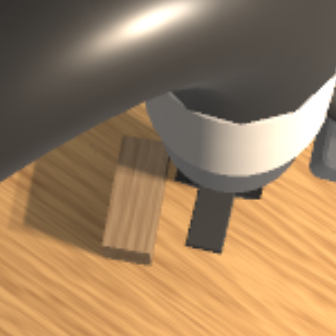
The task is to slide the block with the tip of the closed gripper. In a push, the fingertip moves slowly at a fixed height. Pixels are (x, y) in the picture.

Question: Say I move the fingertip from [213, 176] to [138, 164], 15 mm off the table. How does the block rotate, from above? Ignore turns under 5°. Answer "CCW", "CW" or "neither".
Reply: CCW
